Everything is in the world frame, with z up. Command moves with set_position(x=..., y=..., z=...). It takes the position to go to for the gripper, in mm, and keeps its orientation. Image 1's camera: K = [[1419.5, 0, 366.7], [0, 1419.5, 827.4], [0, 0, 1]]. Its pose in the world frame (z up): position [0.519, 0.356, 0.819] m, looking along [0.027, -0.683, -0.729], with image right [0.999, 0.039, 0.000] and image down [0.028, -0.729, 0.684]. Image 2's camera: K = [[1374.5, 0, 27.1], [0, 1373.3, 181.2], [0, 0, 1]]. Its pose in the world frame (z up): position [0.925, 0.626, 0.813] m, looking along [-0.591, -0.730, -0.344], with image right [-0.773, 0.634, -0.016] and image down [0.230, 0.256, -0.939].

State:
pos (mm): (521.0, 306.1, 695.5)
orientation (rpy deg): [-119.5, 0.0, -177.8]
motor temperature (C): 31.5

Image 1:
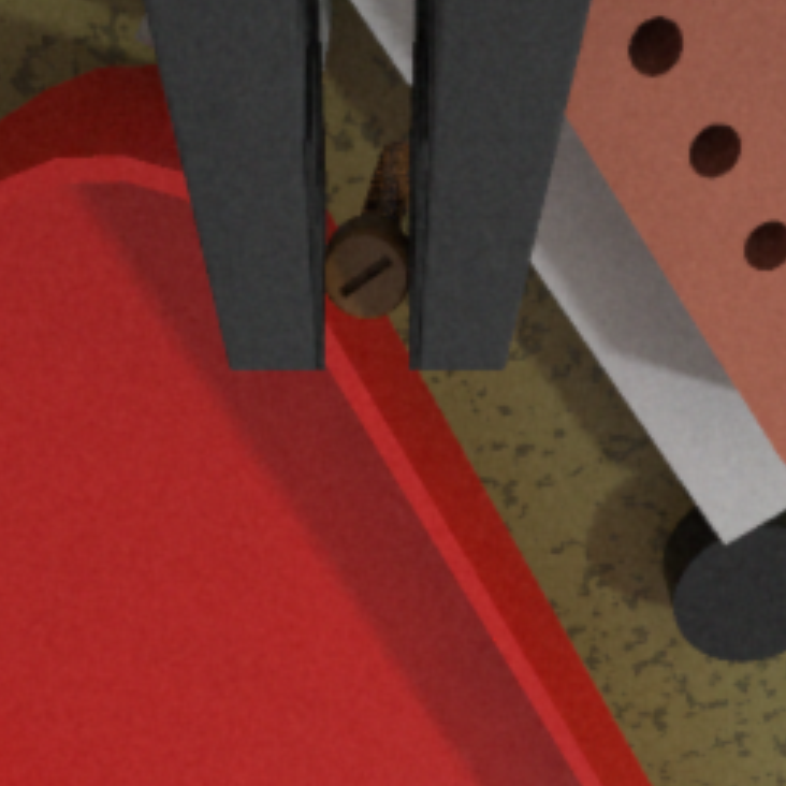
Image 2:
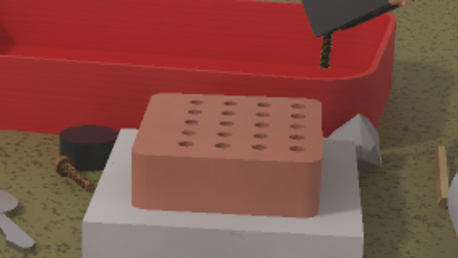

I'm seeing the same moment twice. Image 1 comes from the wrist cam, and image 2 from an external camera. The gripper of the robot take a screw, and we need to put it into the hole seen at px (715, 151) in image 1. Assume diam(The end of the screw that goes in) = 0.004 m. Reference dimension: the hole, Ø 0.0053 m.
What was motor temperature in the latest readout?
31.5 C
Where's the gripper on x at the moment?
521.0 mm
